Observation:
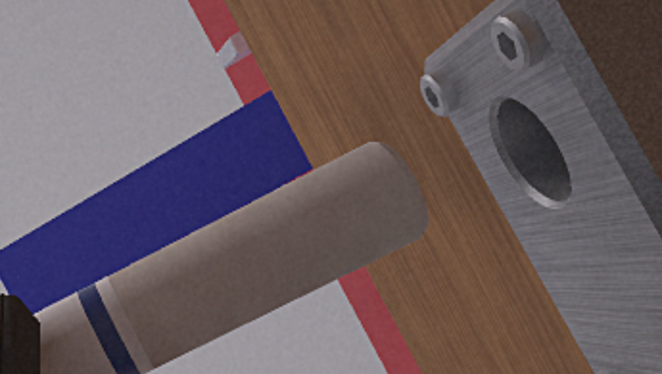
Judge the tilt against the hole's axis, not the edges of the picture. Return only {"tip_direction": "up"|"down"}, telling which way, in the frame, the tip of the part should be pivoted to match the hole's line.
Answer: {"tip_direction": "up"}
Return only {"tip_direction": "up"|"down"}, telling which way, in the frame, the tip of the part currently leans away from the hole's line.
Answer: {"tip_direction": "down"}
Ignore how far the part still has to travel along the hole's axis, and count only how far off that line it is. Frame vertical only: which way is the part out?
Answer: Toward the top
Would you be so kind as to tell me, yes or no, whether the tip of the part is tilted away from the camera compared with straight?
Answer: Yes
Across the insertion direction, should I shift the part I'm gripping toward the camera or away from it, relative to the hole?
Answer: I should shift it away from the camera.
